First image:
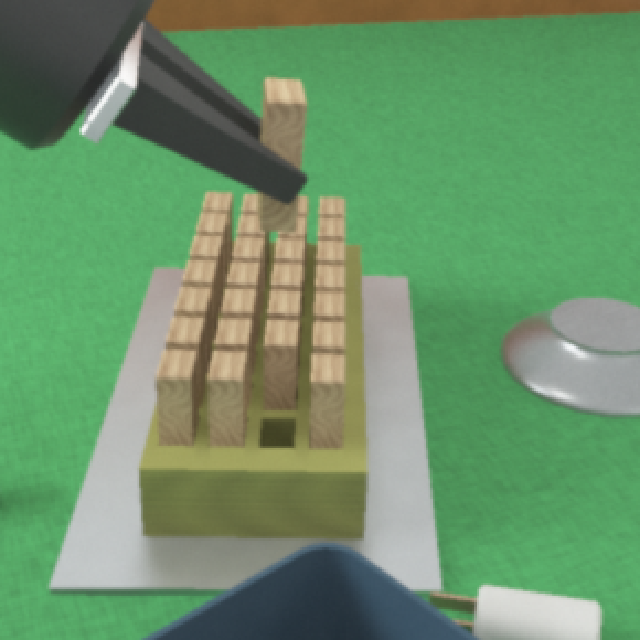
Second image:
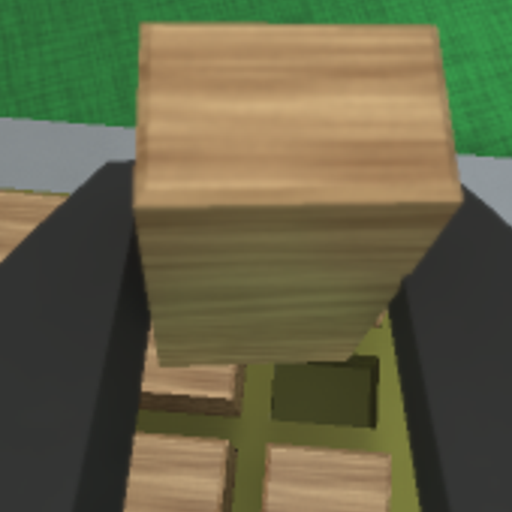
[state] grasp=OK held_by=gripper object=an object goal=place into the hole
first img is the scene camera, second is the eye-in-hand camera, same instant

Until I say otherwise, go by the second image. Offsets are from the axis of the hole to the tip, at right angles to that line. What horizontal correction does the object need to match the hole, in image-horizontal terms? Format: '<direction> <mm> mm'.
right 12.9 mm
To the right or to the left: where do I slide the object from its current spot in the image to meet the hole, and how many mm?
To the right, 12.9 mm
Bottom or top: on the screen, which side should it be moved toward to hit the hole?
top
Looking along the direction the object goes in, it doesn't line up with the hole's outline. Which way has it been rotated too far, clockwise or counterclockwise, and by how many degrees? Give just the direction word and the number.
counterclockwise 7
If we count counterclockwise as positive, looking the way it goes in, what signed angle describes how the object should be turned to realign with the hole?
-7°
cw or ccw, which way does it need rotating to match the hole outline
cw
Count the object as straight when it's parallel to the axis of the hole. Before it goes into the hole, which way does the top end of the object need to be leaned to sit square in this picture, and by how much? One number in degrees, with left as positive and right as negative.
4°
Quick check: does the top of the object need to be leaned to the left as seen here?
Yes.
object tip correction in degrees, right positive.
4
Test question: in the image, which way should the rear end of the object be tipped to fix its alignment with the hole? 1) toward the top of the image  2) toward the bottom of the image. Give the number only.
2
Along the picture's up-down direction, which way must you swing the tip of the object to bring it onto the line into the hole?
Upward
